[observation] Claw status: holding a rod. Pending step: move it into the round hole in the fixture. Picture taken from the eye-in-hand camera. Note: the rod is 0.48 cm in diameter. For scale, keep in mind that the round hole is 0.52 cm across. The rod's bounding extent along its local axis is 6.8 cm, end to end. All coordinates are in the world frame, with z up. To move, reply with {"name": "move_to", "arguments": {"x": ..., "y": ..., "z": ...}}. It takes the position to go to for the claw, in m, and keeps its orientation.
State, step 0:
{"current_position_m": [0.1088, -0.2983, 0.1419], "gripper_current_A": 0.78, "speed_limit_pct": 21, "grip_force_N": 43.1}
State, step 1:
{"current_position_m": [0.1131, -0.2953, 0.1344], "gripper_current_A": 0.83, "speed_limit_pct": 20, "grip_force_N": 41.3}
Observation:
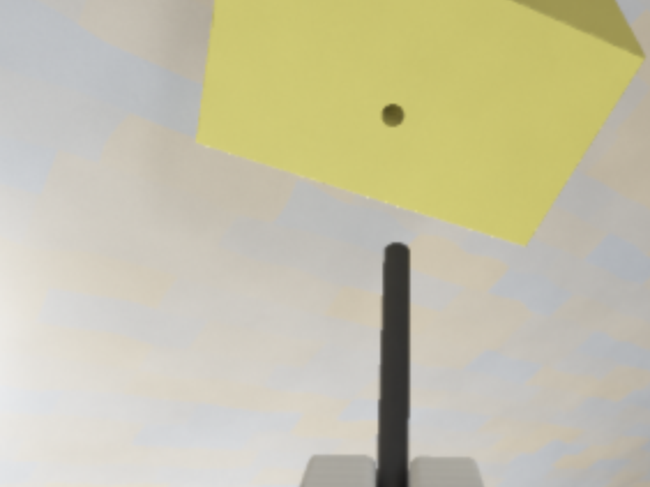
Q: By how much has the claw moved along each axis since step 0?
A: [0.0043, 0.0030, -0.0075]

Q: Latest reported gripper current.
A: 0.83 A

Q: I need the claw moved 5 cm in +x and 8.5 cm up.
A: {"name": "move_to", "arguments": {"x": 0.1631, "y": -0.2953, "z": 0.2194}}
